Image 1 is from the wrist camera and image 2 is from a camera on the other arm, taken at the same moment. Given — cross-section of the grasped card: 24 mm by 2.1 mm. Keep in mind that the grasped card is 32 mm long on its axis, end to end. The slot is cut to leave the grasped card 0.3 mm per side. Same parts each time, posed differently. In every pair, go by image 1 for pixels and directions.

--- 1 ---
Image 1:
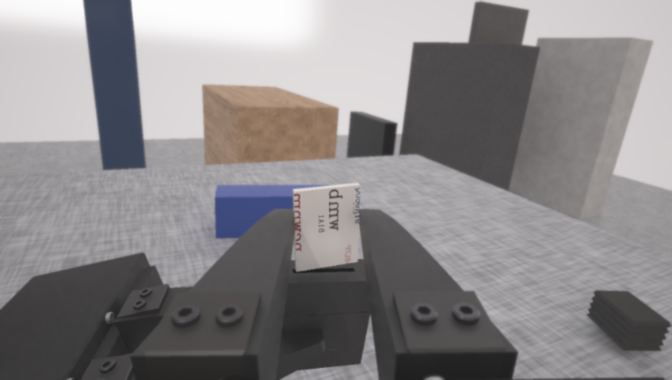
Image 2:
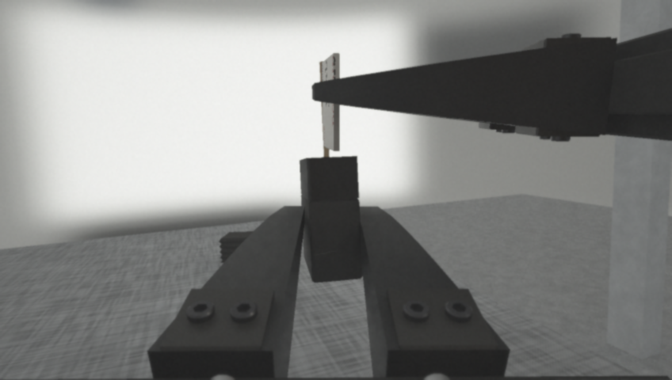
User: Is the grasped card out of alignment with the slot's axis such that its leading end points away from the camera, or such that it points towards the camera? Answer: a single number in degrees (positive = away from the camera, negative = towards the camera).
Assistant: 4

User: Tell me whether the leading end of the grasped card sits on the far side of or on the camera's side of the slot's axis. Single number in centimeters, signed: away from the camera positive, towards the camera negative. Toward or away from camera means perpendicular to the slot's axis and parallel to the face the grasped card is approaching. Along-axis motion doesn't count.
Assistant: -0.21

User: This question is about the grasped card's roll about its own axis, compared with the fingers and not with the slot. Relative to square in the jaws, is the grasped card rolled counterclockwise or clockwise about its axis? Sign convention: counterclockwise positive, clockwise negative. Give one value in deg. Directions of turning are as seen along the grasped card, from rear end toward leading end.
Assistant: 16

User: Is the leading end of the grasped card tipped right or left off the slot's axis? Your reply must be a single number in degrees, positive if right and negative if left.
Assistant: 7

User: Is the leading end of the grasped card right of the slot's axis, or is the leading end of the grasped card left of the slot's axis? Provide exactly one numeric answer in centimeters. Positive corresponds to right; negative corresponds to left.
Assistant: 0.08

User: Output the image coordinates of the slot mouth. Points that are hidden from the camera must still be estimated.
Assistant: (324, 270)

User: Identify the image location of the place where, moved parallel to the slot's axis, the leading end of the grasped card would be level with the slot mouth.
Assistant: (325, 273)

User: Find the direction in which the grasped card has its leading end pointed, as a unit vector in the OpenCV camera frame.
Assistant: [-0.01, 0.93, 0.36]

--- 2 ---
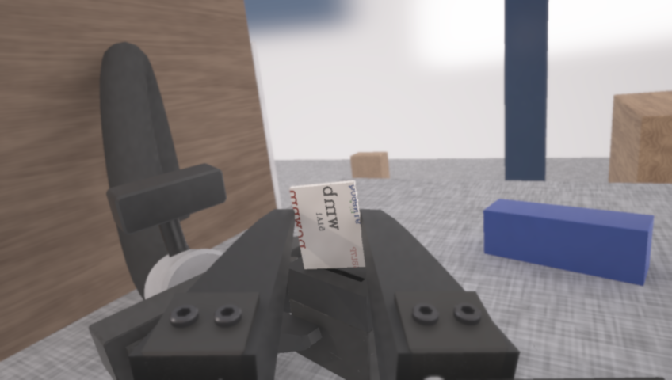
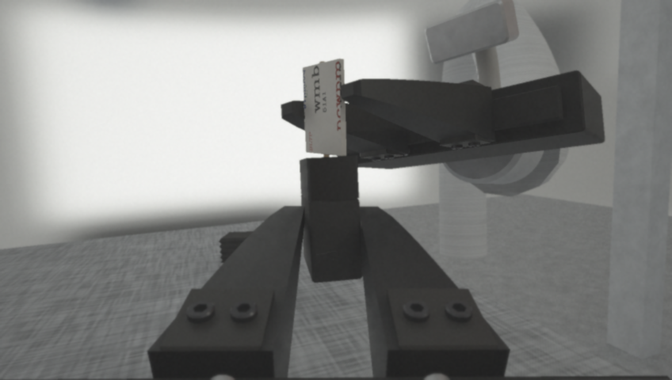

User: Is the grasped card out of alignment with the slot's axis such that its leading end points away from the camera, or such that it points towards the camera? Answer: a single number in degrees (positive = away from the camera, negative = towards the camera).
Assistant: -4

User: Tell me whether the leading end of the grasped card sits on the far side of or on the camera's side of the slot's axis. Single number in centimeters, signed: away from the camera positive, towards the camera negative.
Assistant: 0.02

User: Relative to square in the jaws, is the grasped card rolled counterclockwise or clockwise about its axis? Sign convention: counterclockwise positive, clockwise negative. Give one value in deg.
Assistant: -15

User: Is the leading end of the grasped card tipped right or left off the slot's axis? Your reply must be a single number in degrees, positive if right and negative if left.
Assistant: 5

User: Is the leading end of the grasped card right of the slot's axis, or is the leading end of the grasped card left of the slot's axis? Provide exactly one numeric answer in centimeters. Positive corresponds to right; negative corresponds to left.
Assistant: -0.01

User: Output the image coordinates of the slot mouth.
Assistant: (336, 270)

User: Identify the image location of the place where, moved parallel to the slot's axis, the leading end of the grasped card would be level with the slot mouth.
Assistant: (336, 270)

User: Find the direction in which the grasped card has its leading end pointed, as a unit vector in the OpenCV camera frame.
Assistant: [0.15, 0.96, 0.23]

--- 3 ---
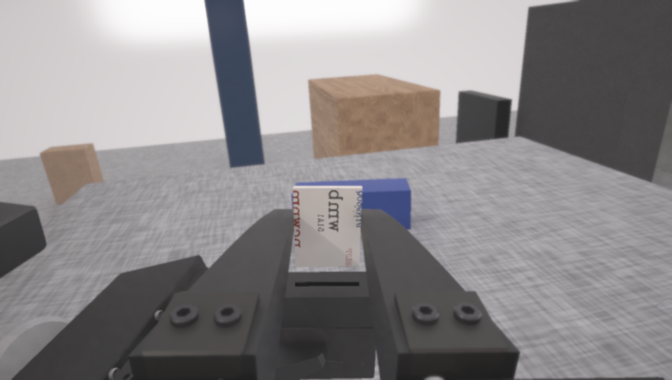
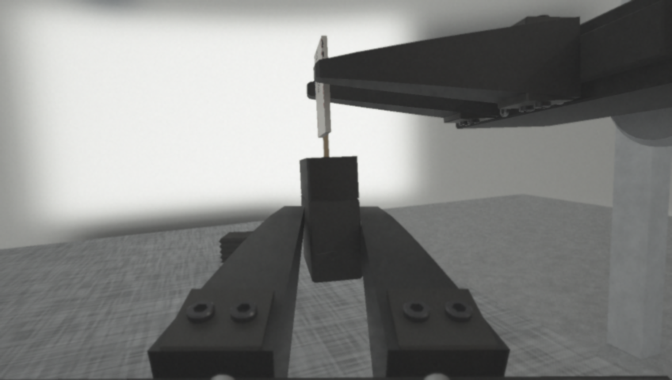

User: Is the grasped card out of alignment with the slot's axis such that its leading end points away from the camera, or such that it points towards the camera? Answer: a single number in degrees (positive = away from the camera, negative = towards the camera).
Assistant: 0

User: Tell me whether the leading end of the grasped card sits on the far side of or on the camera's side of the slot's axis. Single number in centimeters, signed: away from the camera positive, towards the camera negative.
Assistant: 0.00

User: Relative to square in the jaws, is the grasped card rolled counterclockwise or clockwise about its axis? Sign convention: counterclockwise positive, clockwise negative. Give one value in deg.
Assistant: 0

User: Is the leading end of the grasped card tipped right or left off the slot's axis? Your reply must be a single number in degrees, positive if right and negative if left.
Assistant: 0

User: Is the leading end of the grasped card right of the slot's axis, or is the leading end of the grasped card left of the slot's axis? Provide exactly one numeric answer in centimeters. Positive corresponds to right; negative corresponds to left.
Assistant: 0.00

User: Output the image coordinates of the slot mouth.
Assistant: (327, 283)

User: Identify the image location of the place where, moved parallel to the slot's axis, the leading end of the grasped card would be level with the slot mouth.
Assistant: (327, 283)

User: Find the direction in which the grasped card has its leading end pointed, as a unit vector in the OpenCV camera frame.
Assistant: [-0.01, 0.93, 0.36]
